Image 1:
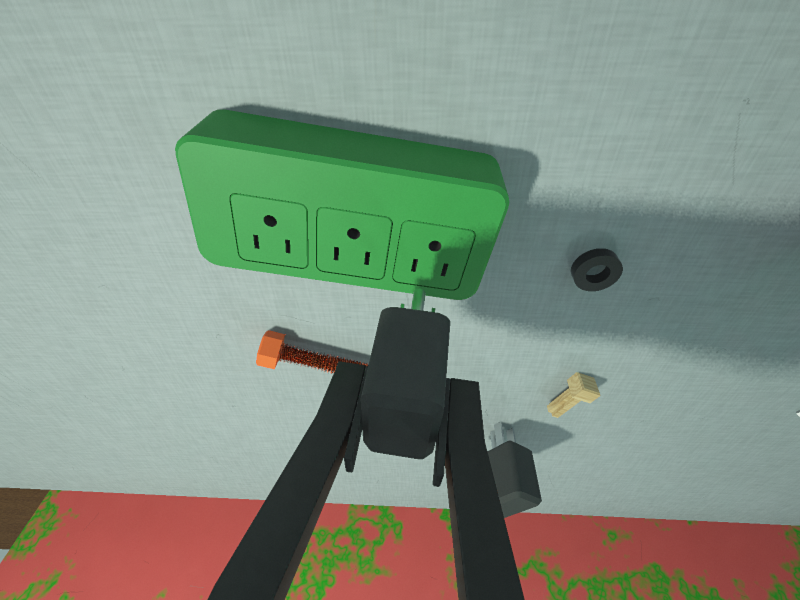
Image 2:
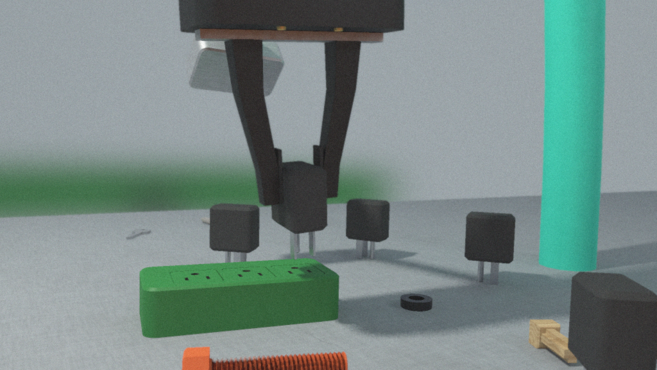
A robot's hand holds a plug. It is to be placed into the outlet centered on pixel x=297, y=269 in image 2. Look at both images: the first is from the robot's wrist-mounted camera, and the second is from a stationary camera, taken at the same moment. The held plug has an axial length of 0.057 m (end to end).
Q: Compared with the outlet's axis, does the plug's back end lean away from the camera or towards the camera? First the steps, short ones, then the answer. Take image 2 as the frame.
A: If it were straight, the plug would be seen about 78° from end-on
It's seen about 72° from end-on
Its back end leans 78 - 72 = 6° towards the camera, so its tip points away from the camera
Final answer: towards

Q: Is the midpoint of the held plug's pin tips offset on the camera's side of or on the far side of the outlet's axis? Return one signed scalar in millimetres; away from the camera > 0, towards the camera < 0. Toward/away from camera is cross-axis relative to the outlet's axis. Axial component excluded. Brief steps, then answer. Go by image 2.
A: Image 2: tip at (299, 254), outlet at (297, 269)
Image 1: tip at (418, 301), outlet at (431, 257)
Let g be the gap along the axis, d the offset away from image 2's camera, and s the offset to the right in image 2
s ≈ 1.4 mm
In image 2 it looks 9.5 mm out along the axis: 0.97 g + 0.23 d = 9.5
In image 1 it looks 17.6 mm out along the axis: 0.6 g - 0.69 d + 0.4 s = 17.6
Solving: g = 13.0 mm, d = -13.4 mm
Final answer: -13.4

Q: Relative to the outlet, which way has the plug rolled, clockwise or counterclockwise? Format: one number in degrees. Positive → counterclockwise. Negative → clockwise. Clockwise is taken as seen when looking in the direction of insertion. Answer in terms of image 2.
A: 5

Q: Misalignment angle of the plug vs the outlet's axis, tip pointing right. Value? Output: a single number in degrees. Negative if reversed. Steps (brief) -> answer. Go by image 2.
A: Tip at (299, 254)
50 mm back along its center line: (297, 176)
If it were straight, that would be at (301, 175)
The difference has a component of 3.8 px left
At about 1.62 px/mm, that's 3.8 / 1.62 = 2.3 mm
Its back end leans asin(2.3 / 50) = 3° that way, so its tip points right
Final answer: 3

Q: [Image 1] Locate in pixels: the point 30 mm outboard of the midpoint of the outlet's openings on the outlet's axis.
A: (432, 308)

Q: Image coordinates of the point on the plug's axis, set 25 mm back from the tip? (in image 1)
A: (411, 352)

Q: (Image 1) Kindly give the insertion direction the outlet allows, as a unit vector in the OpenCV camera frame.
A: [0.05, -0.68, 0.74]

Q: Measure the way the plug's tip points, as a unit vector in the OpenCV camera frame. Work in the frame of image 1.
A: [0.14, -0.73, 0.67]

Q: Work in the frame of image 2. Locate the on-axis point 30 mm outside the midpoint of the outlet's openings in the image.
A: (298, 224)

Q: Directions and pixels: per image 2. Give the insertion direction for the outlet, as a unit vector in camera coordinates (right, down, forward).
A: [-0.03, 1.00, 0.08]

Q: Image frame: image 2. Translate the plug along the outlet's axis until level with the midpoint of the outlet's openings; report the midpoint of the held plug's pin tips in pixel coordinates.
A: (299, 274)

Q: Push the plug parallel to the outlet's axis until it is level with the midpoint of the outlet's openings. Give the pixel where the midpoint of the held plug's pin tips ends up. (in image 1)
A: (419, 281)
